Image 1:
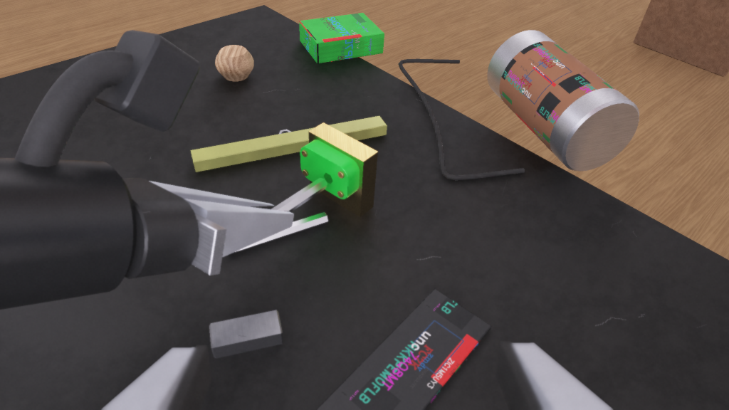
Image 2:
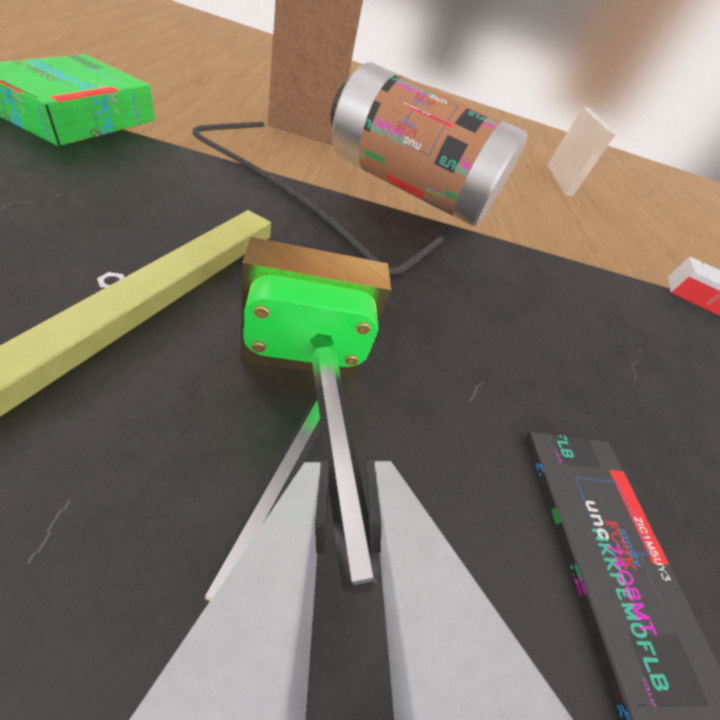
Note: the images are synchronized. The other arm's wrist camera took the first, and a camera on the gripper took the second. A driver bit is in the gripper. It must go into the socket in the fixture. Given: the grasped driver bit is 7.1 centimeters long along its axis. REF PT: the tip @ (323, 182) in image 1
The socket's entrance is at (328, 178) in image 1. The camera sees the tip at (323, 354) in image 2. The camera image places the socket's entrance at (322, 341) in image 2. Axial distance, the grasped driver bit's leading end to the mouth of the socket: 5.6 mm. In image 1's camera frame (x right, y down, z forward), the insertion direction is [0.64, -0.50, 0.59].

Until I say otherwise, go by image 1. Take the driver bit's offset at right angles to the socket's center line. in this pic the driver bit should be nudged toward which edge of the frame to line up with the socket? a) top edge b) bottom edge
a
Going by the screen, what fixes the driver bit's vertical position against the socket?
Bring it higher
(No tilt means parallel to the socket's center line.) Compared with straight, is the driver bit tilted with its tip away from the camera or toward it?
It's tilted with its tip away from the camera.
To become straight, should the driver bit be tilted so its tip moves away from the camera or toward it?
It should be tilted so its tip moves toward the camera.
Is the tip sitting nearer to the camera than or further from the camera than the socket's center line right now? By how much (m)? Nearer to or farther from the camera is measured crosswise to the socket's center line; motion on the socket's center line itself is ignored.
0.0005 m nearer
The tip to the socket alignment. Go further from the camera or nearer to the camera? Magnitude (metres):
0.0005 m further
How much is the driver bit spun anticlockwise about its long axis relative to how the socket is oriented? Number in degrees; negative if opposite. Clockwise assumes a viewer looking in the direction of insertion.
13
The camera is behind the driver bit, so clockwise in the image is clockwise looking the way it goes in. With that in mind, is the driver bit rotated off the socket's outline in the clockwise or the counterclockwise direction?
It's rotated off in the counterclockwise direction.
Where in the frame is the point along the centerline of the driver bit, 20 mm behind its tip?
(304, 195)
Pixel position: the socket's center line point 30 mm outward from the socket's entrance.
(296, 200)
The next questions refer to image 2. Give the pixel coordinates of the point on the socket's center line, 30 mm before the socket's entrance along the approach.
(318, 416)
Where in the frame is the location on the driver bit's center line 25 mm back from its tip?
(333, 411)
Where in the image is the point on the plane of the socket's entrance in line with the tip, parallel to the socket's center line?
(324, 342)
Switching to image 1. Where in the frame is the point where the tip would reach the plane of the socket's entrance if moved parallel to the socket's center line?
(329, 178)
